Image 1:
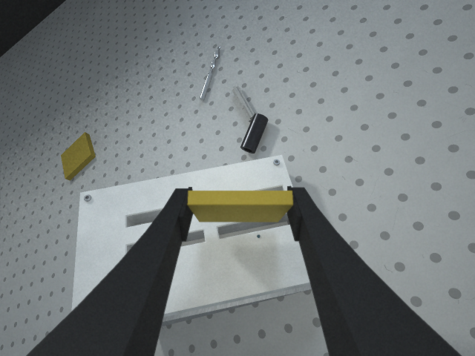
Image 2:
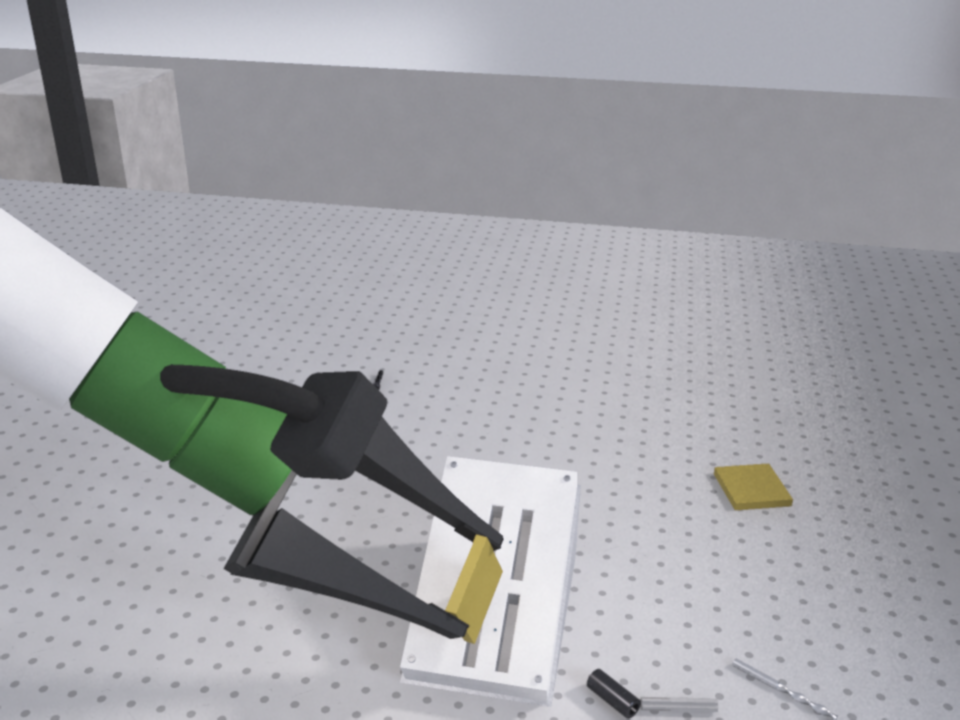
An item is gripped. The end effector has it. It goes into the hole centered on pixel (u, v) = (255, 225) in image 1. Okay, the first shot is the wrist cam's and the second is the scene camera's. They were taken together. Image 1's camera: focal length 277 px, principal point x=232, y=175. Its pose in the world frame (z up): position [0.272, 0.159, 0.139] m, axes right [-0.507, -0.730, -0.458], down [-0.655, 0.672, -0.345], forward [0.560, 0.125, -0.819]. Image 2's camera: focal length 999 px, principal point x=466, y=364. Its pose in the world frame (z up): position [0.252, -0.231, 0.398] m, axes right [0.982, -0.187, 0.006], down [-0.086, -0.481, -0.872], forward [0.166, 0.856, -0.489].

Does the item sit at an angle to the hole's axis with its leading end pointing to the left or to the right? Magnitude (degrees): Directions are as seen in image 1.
Left, 2.3 deg
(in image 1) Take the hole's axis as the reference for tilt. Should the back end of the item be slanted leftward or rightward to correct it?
It should be slanted leftward.
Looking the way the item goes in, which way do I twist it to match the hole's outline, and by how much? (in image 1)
Counterclockwise, 11.4°
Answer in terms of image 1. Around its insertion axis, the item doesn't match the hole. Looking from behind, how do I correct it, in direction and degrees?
Counter-clockwise by 11.4°
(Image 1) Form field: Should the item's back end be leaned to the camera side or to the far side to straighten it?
The back end should be leaned 8.9° to the far side.
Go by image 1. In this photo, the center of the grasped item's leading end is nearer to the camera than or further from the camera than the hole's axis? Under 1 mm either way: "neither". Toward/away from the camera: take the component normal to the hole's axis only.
Further
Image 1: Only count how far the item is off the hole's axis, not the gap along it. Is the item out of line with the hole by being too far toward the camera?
No
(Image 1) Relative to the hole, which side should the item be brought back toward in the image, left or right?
Right
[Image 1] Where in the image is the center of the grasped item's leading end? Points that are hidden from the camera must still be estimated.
x=238, y=216
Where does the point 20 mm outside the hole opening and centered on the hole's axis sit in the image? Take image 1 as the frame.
x=257, y=213
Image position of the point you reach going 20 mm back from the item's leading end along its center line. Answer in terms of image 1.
x=239, y=209
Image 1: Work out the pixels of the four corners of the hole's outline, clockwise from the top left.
x=217, y=227, x=291, y=212, x=294, y=223, x=219, y=238
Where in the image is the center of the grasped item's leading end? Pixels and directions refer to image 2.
x=484, y=605
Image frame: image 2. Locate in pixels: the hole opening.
x=475, y=626
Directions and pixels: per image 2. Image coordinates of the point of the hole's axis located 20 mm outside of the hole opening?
x=472, y=614
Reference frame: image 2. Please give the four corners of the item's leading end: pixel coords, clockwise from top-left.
x=493, y=568, x=503, y=571, x=474, y=644, x=464, y=641
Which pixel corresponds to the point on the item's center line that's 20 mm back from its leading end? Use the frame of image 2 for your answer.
x=476, y=591
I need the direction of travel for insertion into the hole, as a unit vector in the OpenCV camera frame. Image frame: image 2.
[0.08, 0.58, 0.81]
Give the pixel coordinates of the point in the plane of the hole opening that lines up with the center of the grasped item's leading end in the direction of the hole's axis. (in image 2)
x=485, y=611
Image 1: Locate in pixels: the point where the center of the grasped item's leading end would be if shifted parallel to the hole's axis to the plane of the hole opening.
x=238, y=221
